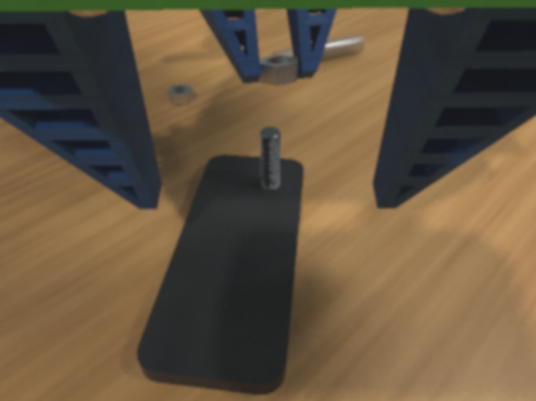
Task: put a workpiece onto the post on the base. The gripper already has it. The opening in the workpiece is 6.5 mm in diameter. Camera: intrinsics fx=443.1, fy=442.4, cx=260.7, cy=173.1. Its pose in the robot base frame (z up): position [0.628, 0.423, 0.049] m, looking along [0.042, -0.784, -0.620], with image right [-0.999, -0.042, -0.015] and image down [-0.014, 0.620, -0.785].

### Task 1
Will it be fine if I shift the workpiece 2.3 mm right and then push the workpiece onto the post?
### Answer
No. That move goes the wrong way. Swing the workpiece's tail end 10 degrees closer to the camera, pivoting on its leading end. Shift the workpiece 2.3 mm left. Then guide it straight on.
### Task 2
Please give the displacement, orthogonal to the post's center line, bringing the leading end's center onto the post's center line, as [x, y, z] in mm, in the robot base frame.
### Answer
[2.3, -0.4, 0.0]
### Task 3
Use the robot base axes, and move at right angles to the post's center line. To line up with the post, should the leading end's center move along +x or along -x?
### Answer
+x
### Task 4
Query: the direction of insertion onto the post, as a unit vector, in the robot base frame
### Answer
[0.00, 0.00, -1.00]
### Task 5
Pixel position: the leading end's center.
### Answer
[278, 79]
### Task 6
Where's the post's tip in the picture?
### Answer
[270, 131]
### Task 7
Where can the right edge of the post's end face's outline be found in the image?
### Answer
[280, 131]
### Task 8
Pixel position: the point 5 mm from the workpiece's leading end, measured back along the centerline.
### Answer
[278, 60]
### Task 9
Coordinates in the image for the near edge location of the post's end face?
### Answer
[270, 137]
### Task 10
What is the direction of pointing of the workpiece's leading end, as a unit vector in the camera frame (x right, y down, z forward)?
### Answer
[0.04, 0.88, 0.48]
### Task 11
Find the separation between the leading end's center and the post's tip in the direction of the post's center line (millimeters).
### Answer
16.4
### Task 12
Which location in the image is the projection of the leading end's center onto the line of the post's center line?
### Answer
[270, 79]
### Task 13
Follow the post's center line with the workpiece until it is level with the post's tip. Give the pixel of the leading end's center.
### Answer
[278, 132]
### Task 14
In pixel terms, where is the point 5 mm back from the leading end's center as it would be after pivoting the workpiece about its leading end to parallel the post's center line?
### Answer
[279, 62]
